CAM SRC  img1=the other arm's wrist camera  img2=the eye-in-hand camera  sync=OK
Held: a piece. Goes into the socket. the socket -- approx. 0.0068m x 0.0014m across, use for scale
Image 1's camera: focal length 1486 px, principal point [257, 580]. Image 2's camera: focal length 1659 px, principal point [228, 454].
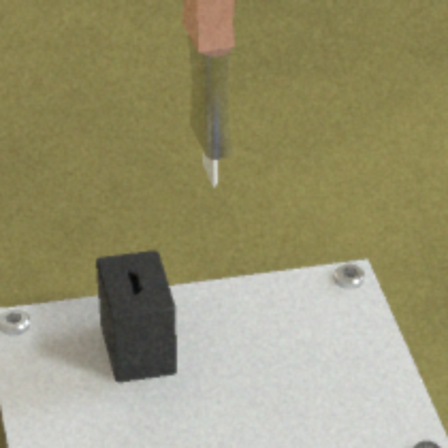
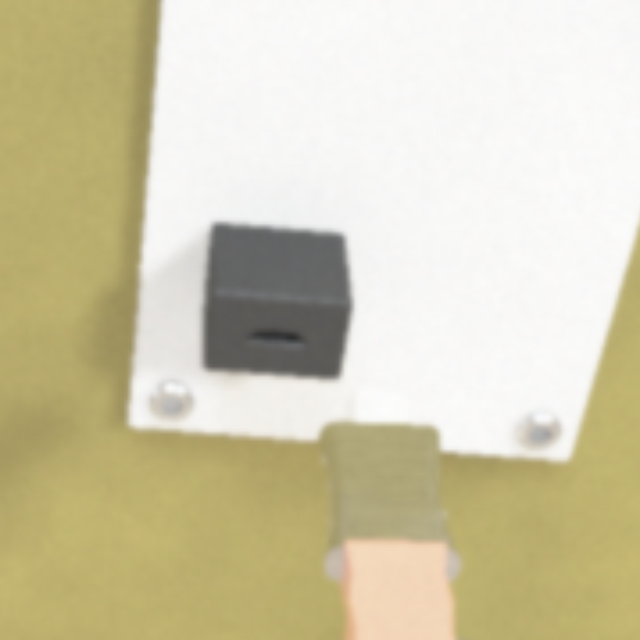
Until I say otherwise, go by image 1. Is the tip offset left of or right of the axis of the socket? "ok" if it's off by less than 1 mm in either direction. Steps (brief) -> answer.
Tip at [211, 176], socket at [135, 281]
Gap along the axis ≈ 27.1 mm
Pushed straight in, it lands at [211, 301]
Its miss has a component of 75.4 px right
Scale that way ≈ 5.47 px/mm
Offset = 75.4 / 5.47 = 13.8 mm
Answer: Right
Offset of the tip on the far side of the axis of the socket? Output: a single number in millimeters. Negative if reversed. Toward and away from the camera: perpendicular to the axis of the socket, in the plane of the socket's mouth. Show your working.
Image 1: tip at [211, 176], socket at [135, 281]
Image 2: tip at [375, 394], socket at [277, 338]
Let g be the gap along the axis, d the offset away from image 1's camera, and s the offset to the right in image 1
s ≈ 13.8 mm
In image 1 it looks 17.0 mm out along the axis: 0.77 g + 0.63 d - 0.02 s = 17.0
In image 2 it looks 10.0 mm across the axis (right is positive): -0.94 d + 0.34 s = 10.0
Solving: g = 27.1 mm, d = -5.6 mm
Answer: -5.6
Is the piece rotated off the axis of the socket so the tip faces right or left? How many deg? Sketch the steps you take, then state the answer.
Tip at [211, 176]
30 mm back along its center line: [207, 9]
If it were straight, that would be at [212, 9]
The difference has a component of 4.3 px left
At about 6.57 px/mm, that's 4.3 / 6.57 = 0.7 mm
Its back end leans asin(0.7 / 30) = 1° that way, so its tip points right
Answer: Right, 1°
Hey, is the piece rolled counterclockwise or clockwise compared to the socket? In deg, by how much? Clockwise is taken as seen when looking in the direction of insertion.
Counterclockwise, 4°
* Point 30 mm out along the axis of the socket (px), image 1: [128, 141]
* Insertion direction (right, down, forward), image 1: [-0.03, 0.63, 0.77]
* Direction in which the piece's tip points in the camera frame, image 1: [0.00, 0.64, 0.77]
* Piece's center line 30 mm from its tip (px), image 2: [395, 596]
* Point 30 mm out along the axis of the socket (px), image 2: [284, 497]
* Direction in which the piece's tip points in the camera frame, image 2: [0.01, -0.64, 0.77]
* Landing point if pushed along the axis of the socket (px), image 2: [359, 256]
